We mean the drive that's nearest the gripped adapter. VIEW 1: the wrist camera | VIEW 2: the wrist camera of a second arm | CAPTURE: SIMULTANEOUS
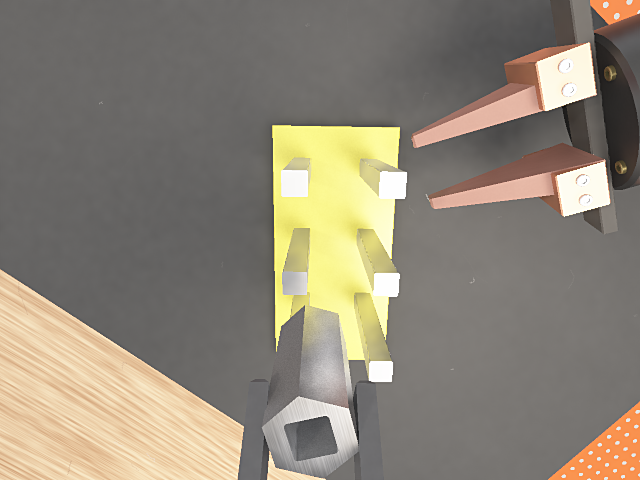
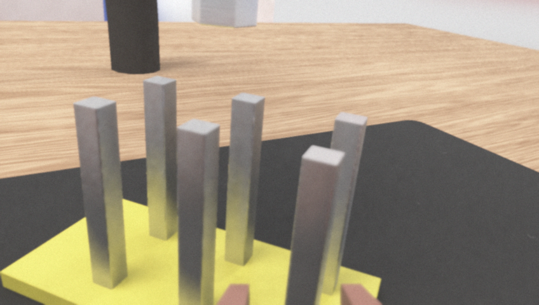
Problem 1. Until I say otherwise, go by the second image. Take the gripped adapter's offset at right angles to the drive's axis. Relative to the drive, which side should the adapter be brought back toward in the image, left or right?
Right
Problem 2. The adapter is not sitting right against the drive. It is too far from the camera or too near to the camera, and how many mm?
Too near to the camera, by 3.9 mm.
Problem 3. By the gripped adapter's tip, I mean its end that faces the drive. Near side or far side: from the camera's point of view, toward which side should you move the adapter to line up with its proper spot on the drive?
Far side
